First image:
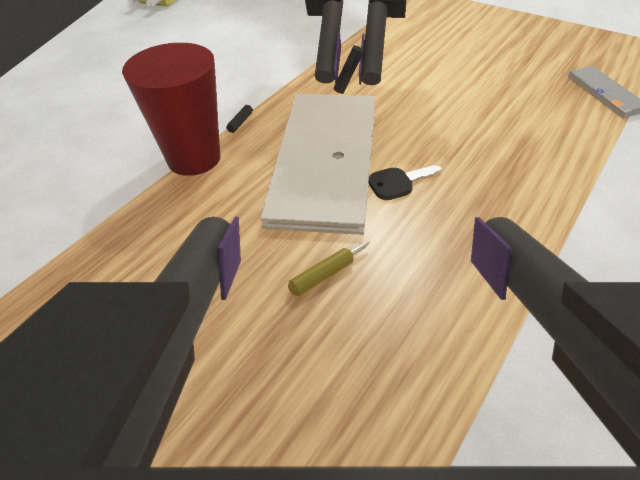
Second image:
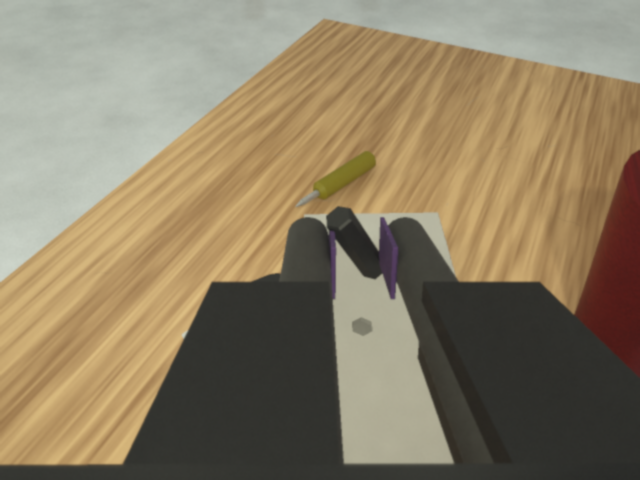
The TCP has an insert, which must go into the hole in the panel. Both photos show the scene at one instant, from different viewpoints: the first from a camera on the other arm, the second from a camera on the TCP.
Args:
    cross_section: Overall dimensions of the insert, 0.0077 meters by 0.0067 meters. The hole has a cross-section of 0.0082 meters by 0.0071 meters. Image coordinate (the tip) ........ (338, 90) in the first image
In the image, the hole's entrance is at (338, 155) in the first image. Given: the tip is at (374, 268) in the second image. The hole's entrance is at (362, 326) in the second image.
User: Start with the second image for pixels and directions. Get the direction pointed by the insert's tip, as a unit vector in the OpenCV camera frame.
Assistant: [0.41, 0.51, 0.76]

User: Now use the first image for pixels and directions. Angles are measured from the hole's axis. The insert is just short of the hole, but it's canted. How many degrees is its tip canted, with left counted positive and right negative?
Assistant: +26°

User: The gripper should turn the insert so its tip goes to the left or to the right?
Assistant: So the tip goes to the right.

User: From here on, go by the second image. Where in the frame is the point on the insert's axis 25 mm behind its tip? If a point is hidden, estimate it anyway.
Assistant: (341, 222)

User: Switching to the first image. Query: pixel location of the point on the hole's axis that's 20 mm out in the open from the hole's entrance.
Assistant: (337, 129)

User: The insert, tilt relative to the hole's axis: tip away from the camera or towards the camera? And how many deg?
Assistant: Towards, 7°

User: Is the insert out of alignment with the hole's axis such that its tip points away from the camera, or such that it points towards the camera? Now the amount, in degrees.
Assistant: Towards, 7°

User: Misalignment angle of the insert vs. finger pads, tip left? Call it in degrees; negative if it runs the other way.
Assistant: 25

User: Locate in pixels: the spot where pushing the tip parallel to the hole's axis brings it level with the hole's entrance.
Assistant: (339, 146)

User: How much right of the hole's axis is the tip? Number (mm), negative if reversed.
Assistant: 0.7

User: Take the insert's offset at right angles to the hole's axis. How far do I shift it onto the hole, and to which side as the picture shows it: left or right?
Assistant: 0.7 mm to the left

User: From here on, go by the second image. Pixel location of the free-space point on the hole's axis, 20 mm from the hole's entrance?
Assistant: (365, 290)

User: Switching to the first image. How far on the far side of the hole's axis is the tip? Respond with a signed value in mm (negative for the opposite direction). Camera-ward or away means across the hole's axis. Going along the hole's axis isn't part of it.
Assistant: 8.9

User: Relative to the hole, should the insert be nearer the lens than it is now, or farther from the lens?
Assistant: Nearer

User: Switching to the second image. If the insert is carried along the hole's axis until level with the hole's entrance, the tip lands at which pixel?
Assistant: (365, 347)

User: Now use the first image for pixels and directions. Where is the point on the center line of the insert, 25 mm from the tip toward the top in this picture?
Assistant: (356, 52)

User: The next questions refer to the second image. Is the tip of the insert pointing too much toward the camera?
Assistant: No

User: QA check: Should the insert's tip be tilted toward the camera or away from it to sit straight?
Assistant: The tip should be tilted 15° toward the camera.
